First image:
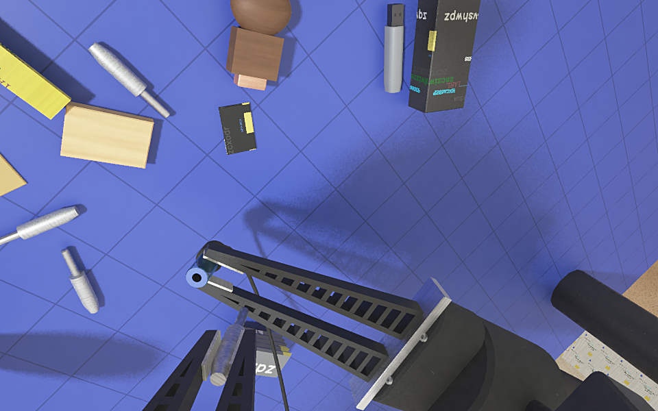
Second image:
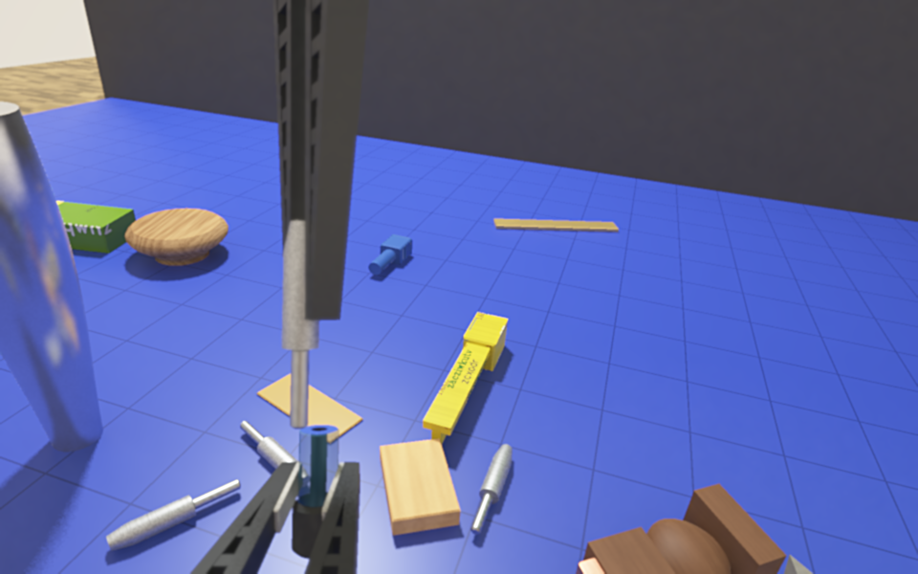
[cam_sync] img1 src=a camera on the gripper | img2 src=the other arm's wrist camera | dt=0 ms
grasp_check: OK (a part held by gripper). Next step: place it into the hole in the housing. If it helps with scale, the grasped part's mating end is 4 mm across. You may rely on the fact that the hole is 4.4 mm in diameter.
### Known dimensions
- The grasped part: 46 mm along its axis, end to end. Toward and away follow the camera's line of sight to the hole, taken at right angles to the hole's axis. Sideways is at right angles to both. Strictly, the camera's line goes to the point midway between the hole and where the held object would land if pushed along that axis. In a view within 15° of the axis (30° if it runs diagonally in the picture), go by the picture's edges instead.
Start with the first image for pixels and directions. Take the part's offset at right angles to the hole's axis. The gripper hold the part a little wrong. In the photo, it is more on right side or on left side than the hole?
Right side
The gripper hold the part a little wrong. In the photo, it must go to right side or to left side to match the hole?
Left side
